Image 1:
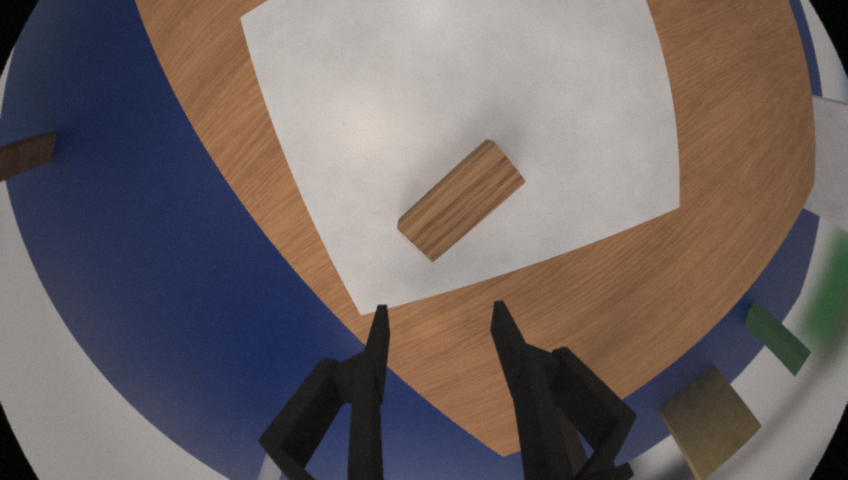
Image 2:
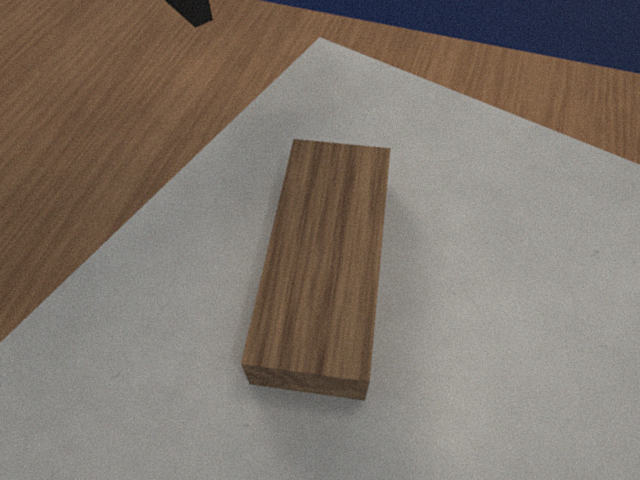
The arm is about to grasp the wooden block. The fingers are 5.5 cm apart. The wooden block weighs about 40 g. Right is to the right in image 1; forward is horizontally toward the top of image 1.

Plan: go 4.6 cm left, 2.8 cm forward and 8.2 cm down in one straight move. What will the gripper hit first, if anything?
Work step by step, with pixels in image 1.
Path of the gripper's tip: (441, 319) to (372, 218)
Height above the table: 8.8 cm to 0.6 cm
After 8.2 cm, a finger hits the wooden block at (419, 215).
Answer: The wooden block
